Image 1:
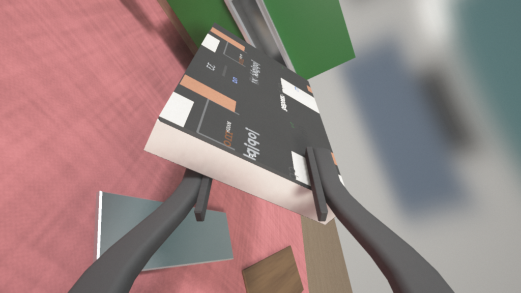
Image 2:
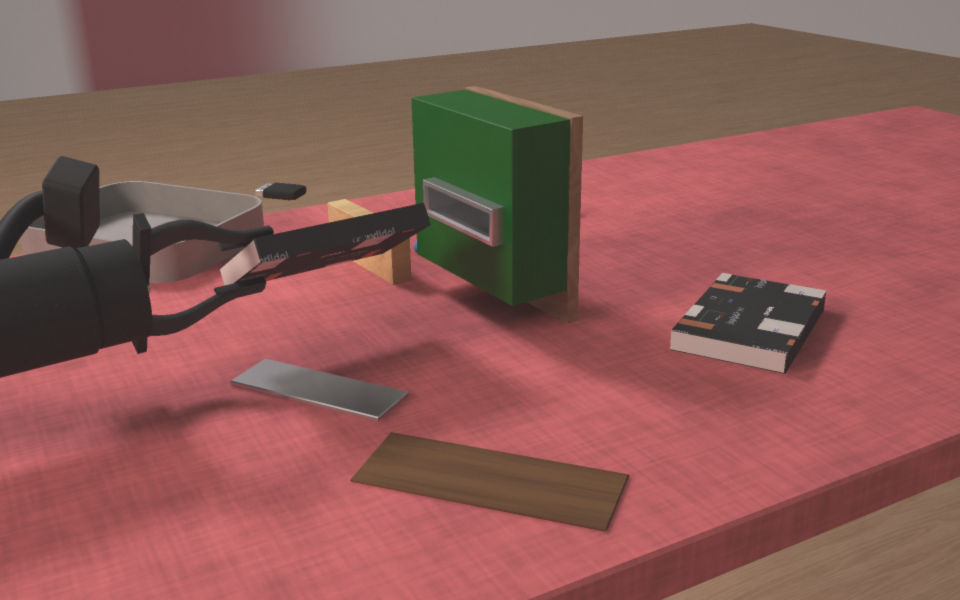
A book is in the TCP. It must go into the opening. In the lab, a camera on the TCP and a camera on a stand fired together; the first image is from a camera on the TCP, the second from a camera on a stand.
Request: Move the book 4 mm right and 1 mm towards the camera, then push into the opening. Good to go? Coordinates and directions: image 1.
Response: Not yet. Roll the book 31° clockwise, as seen from its back end. Then make that move, and push it straight in.
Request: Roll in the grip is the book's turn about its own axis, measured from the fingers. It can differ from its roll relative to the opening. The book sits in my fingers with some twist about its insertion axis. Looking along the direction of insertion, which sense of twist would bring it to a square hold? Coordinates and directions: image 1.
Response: Counterclockwise
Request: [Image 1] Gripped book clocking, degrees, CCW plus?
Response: -32°
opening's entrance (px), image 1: (264, 42)
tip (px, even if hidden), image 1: (258, 62)
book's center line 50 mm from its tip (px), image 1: (258, 96)
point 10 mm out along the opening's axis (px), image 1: (264, 46)
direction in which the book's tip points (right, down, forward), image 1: [0.00, -0.61, 0.79]
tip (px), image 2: (403, 229)
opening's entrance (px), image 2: (455, 211)
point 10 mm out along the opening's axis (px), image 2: (443, 214)
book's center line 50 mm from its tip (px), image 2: (333, 244)
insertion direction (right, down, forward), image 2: [0.83, -0.23, 0.52]
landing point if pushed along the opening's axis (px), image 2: (455, 217)
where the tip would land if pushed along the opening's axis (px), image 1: (259, 44)
